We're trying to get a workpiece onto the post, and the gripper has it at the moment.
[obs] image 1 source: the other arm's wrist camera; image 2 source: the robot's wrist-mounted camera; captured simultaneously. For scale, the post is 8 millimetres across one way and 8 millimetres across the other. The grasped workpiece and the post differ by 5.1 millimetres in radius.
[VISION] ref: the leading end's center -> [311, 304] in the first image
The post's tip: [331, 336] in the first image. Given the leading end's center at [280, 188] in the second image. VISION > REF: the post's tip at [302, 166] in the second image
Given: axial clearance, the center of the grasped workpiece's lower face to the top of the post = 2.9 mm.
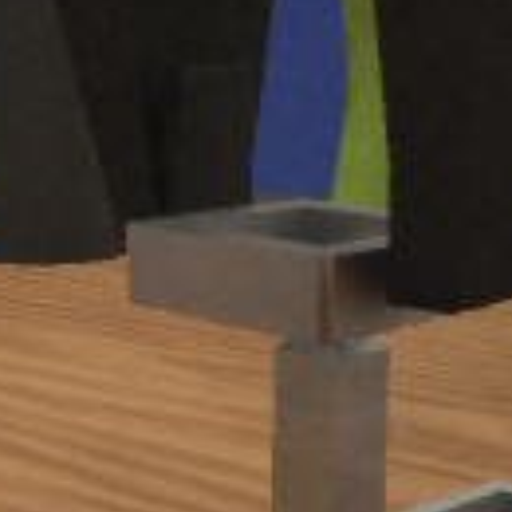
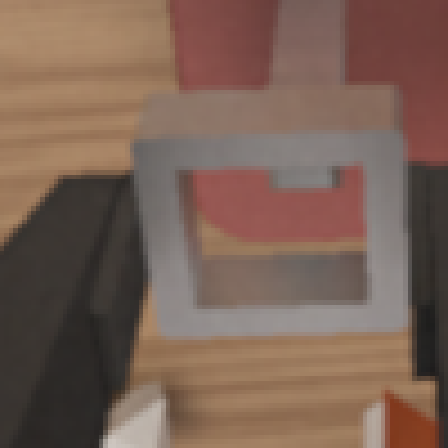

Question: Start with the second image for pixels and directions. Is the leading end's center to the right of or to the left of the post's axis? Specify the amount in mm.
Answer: Left, 2.2 mm
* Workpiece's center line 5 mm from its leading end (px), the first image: [312, 253]
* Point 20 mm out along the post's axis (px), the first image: [335, 130]
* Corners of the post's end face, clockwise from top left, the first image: [289, 336], [328, 327], [373, 336], [334, 346]
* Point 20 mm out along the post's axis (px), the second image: [292, 302]
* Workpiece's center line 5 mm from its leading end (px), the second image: [277, 220]
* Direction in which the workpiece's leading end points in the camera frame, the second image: [-0.03, -0.48, 0.88]
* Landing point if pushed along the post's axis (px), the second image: [282, 170]
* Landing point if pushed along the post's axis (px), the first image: [311, 333]
